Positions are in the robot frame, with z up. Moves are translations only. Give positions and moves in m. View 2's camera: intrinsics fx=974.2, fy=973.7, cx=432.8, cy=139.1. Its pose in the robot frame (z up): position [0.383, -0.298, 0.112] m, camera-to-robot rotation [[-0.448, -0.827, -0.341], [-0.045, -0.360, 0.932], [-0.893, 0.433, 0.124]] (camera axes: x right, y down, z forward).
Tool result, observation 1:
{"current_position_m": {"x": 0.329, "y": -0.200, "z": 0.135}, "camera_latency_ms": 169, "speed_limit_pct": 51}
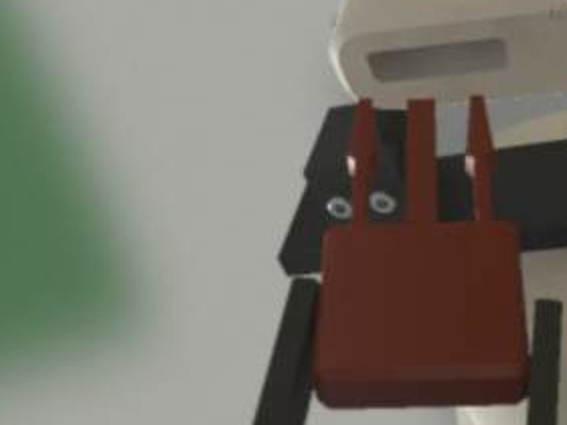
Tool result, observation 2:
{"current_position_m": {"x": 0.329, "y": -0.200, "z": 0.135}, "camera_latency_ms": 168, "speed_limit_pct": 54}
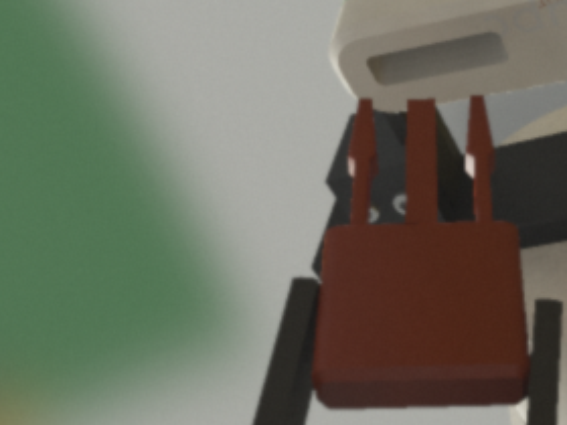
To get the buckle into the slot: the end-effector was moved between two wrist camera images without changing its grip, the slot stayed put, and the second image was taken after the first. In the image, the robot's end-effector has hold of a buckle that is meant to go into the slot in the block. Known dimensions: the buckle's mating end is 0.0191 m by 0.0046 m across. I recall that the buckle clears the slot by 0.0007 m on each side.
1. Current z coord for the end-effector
0.135 m
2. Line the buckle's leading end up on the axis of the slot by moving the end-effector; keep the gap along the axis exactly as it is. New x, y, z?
{"x": 0.330, "y": -0.201, "z": 0.133}
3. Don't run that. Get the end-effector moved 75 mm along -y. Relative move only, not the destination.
{"x": 0.000, "y": -0.075, "z": 0.000}
